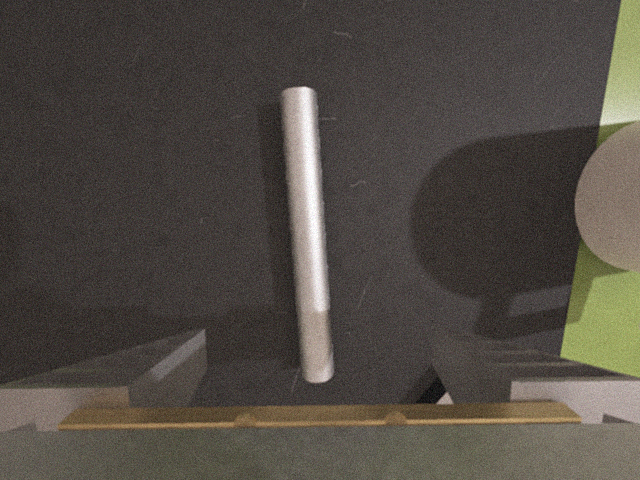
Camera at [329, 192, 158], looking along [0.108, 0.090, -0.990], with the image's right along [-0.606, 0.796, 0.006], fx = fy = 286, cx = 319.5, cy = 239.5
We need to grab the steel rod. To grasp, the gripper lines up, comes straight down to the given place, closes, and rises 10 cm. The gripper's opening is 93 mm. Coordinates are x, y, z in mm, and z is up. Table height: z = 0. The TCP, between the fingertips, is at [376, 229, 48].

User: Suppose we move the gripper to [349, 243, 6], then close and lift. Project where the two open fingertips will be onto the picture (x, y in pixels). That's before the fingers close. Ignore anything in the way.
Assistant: [284, 286] and [454, 284]

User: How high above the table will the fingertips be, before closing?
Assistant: 6 mm

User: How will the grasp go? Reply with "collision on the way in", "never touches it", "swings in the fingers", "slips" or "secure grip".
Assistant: secure grip
